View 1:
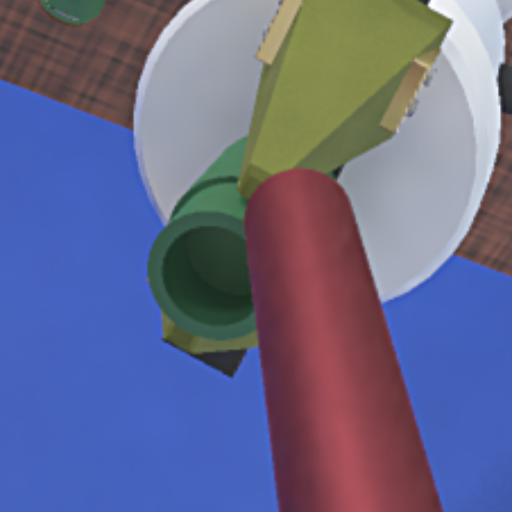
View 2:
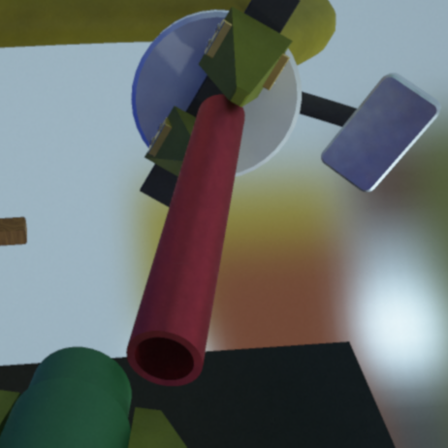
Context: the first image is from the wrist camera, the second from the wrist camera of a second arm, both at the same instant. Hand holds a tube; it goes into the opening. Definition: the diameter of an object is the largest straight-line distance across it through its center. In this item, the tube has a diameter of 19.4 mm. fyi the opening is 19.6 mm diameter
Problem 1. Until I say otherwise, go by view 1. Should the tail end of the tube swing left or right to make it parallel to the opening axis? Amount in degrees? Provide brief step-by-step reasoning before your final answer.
Tip at (298, 220)
50 mm back along its center line: (325, 345)
If it were straight, that would be at (221, 334)
The difference has a component of 99.6 px right
At about 6.64 px/mm, that's 99.6 / 6.64 = 15.0 mm
Its tail end leans asin(15.0 / 50) = 17° that way, so its tip points left
Answer: Left, 17°

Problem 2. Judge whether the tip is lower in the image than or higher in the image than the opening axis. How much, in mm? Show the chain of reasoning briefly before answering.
Tip at (298, 220), opening at (213, 276)
Gap along the axis ≈ 4.3 mm
Pushed straight in, it lands at (304, 212)
Its miss has a component of 69.0 px up in the image
Scale that way ≈ 5.21 px/mm
Offset = 69.0 / 5.21 = 13.2 mm
Answer: Higher, 13.2 mm

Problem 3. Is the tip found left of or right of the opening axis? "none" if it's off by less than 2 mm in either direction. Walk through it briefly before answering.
Tip at (298, 220), opening at (213, 276)
Gap along the axis ≈ 4.3 mm
Pushed straight in, it lands at (304, 212)
Its miss has a component of 93.8 px right
Scale that way ≈ 5.38 px/mm
Offset = 93.8 / 5.38 = 17.4 mm
Answer: Right

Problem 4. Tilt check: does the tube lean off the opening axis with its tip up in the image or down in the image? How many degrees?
Up, 2°
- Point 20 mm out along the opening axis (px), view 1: (181, 319)
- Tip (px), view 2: (163, 359)
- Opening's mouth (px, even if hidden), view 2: (81, 391)
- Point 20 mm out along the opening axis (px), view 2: (93, 350)
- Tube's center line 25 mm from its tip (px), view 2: (179, 293)
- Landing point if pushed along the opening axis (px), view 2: (163, 368)

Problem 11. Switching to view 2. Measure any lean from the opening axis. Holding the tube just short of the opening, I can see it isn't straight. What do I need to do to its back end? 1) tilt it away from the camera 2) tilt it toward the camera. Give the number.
1

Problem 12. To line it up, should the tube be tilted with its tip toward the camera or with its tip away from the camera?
Tilt it 17° with its tip toward the camera.

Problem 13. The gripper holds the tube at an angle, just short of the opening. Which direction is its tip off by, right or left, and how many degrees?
Left, 4 degrees

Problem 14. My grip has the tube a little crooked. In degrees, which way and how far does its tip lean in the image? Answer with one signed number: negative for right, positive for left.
4°
